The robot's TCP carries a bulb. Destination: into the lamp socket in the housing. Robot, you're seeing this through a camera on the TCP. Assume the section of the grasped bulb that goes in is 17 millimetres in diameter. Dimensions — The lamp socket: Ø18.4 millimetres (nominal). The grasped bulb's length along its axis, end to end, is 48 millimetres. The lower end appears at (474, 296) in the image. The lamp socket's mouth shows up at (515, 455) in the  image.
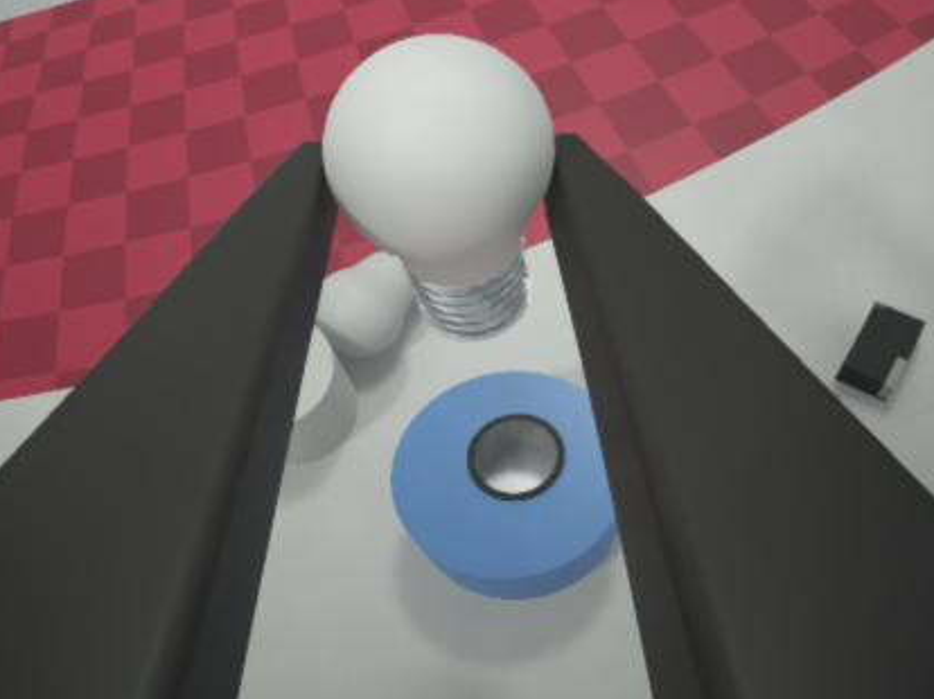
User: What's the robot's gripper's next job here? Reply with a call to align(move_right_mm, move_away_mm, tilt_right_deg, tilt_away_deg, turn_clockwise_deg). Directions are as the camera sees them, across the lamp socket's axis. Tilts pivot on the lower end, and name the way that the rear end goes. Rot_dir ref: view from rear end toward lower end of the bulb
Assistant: align(0.2, -0.2, 0, 0, 0)
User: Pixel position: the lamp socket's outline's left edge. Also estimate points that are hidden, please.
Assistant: (475, 465)
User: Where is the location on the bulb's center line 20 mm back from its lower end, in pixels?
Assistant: (456, 220)
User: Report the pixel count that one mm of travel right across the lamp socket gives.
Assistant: 4.5
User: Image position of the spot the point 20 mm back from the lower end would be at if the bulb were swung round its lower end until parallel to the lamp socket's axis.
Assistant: (455, 220)
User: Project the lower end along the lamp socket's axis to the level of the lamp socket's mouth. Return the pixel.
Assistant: (514, 455)
